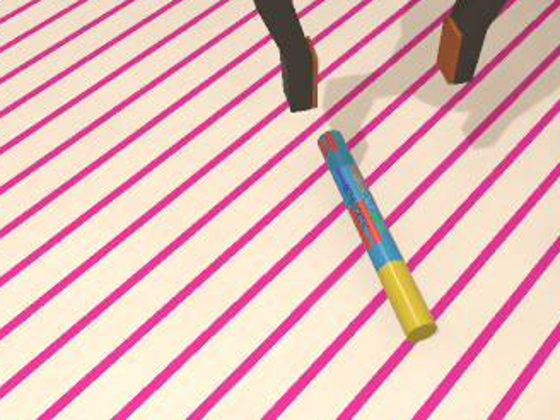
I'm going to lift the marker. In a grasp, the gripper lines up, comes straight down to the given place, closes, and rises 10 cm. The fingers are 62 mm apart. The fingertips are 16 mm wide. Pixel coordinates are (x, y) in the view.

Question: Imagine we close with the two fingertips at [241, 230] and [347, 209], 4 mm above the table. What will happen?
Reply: A finger hits the marker on the way in.
